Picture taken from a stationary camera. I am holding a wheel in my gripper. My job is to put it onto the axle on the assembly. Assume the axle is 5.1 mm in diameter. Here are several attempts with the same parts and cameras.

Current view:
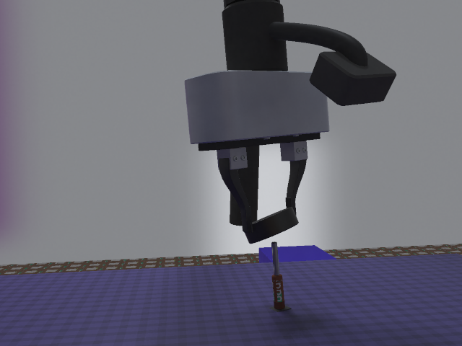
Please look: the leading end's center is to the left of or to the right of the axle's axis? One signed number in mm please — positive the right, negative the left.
+1

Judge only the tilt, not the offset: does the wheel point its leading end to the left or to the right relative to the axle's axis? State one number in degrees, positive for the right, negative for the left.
+18
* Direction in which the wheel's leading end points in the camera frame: [0.39, 0.92, -0.07]

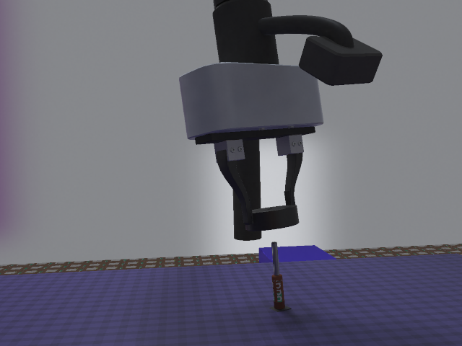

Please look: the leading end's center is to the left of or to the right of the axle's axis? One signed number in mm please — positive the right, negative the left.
0

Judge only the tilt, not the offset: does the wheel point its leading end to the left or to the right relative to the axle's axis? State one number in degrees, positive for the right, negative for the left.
+3
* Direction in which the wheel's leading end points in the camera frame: [0.14, 0.99, -0.01]

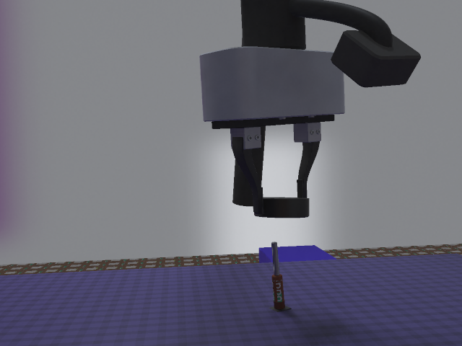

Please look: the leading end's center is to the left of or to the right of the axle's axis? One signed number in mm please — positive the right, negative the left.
+8

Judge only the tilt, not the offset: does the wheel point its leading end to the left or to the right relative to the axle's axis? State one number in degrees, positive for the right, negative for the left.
-5
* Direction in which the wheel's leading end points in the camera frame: [-0.01, 1.00, -0.02]
